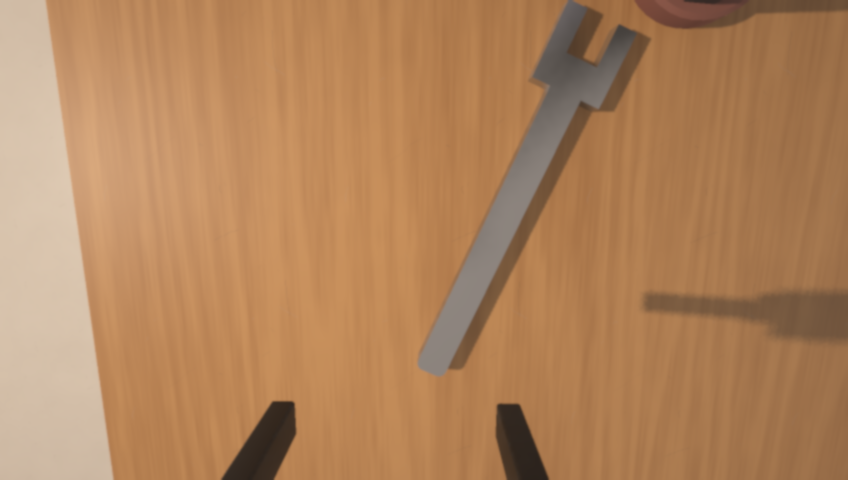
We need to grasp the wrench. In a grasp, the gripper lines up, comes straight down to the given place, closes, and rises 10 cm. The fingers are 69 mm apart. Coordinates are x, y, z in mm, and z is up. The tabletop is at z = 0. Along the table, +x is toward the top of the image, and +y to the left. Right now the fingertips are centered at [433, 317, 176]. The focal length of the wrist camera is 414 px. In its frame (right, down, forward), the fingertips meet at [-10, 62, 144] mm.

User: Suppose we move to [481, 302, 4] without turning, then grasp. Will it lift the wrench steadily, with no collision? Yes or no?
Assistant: No

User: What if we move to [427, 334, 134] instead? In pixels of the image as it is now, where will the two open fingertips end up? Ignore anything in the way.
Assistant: [290, 371] and [442, 373]

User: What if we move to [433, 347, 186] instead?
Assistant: [197, 432] and [408, 435]

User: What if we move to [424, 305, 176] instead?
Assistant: [333, 438] and [529, 440]

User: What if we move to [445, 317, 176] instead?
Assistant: [295, 383] and [496, 385]
